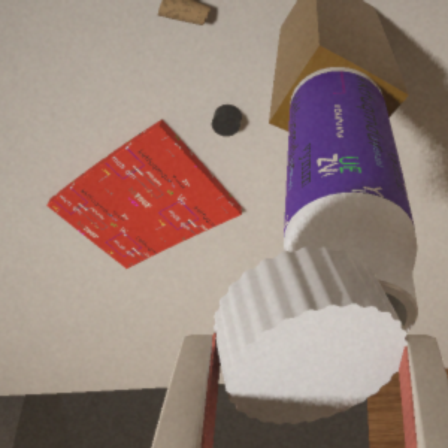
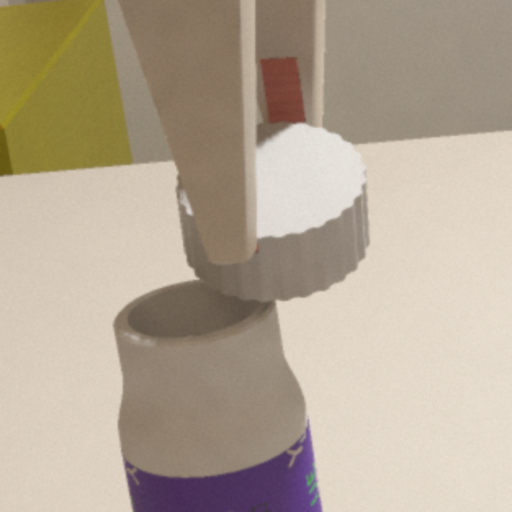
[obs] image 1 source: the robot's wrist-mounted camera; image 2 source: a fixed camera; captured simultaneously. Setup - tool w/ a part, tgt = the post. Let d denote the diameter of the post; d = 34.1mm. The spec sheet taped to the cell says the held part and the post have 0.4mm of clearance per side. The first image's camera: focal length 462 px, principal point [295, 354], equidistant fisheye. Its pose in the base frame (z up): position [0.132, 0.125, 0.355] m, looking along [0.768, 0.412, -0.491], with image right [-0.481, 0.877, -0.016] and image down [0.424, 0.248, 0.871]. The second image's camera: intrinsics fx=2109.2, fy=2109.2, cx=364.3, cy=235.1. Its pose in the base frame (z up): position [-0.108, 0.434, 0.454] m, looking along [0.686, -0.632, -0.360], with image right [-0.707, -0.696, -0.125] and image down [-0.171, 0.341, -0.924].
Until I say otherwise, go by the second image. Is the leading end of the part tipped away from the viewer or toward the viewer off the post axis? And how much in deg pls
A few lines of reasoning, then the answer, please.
If it were straight, the part would be seen about 69° from end-on
It's seen about 51° from end-on
Its back end leans 69 - 51 = 18° toward the viewer, so its leading end points away from the viewer
Final answer: 18° away
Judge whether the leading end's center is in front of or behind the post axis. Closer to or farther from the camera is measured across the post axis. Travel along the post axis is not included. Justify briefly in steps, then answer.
The second image: leading end at [277, 241], post at [193, 309]
The first image: leading end at [299, 315], post at [355, 320]
Let g be the gap along the axis, d the offset away from the second image's camera, and s the offset to the right in the second image
s ≈ 19.4 mm
In the second image it looks 11.2 mm out along the axis: 0.92 g + 0.38 d - 0.01 s = 11.2
In the first image it looks -12.8 mm across the axis (right is positive): -0.97 d - 0.25 s = -12.8
Solving: g = 9.0 mm, d = 8.2 mm
Final answer: Behind
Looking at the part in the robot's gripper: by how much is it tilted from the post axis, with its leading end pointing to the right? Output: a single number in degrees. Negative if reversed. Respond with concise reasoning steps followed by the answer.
Leading end at [277, 241]
10 mm back along its center line: [273, 203]
If it were straight, that would be at [270, 197]
The difference has a component of 1.6 px to the right
At about 4.81 px/mm, that's 1.6 / 4.81 = 0.3 mm
Its back end leans asin(0.3 / 10) = 2° that way, so its leading end points to the left
Final answer: -2
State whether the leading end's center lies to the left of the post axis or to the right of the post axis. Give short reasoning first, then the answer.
Leading end at [277, 241], post at [193, 309]
Gap along the axis ≈ 8.8 mm
Pushed straight on, it lands at [283, 279]
Its miss has a component of 92.9 px to the right
Scale that way ≈ 4.78 px/mm
Offset = 92.9 / 4.78 = 19.4 mm
Final answer: Right
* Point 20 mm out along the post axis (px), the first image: [359, 387]
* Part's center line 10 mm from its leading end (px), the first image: [311, 348]
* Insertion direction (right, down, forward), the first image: [0.02, -0.87, 0.49]
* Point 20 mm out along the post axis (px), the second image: [178, 220]
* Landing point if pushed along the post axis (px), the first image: [299, 284]
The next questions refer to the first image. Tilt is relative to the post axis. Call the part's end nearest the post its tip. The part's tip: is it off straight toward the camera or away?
Away, by 8°.
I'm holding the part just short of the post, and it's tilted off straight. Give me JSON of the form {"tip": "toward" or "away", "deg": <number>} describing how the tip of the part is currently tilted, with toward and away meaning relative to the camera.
{"tip": "away", "deg": 8}
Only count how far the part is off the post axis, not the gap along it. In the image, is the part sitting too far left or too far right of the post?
Left
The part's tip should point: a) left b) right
b
